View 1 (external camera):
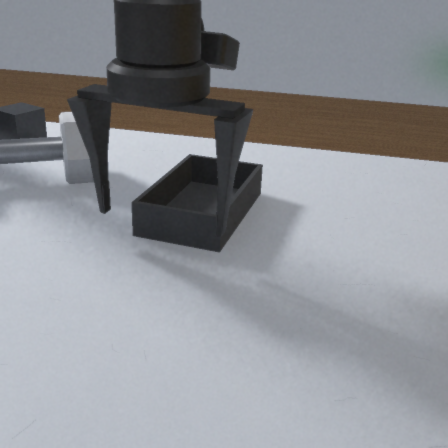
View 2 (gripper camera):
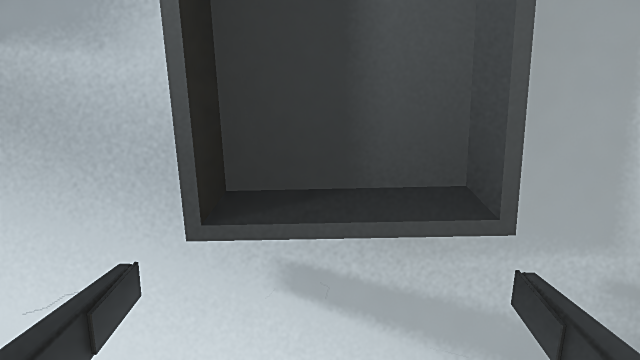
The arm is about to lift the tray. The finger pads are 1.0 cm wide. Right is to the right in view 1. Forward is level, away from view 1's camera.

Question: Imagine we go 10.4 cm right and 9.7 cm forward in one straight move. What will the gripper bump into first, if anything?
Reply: The tray
